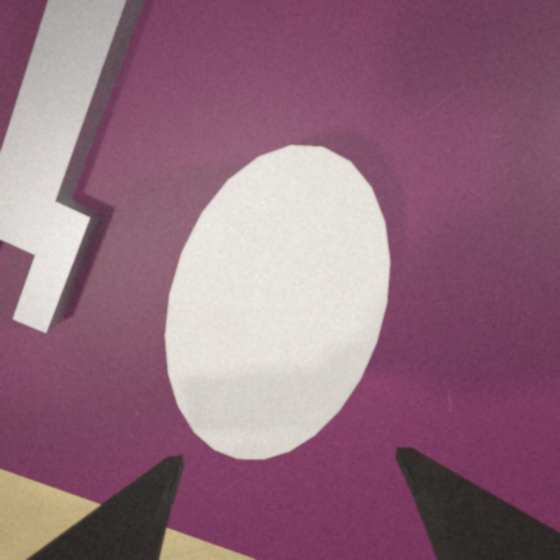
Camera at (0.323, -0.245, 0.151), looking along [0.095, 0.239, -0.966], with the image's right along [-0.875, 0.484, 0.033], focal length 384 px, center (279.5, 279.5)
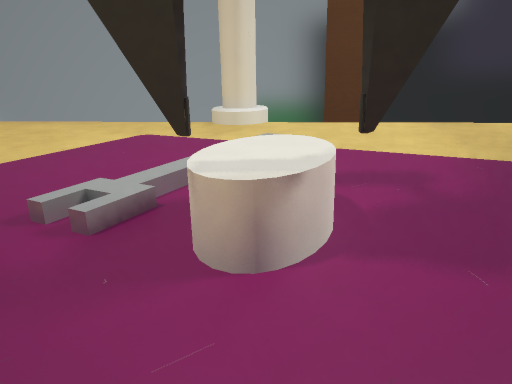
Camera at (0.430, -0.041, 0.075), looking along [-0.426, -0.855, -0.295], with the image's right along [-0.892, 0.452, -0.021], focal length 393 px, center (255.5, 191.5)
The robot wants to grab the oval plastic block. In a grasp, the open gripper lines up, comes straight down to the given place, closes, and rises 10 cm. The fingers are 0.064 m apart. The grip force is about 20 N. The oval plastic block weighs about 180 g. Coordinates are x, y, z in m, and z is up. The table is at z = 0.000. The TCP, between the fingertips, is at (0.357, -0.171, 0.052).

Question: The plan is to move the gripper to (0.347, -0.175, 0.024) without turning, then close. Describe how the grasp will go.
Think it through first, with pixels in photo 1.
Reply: Open fingertips: (215, 386) and (389, 380)
Their height above the table: 0.024 m
Way in: a finger hits the oval plastic block at (210, 412).
Answer: A finger hits the oval plastic block on the way in.

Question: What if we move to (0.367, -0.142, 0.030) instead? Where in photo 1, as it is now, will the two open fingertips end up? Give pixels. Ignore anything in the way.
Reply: (214, 486) and (383, 480)

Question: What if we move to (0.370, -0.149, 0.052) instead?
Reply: (185, 527) and (385, 518)

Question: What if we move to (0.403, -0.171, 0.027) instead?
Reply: (93, 465) and (263, 458)

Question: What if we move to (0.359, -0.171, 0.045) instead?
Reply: (181, 448) and (381, 441)

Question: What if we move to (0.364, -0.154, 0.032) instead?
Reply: (203, 462) and (378, 455)
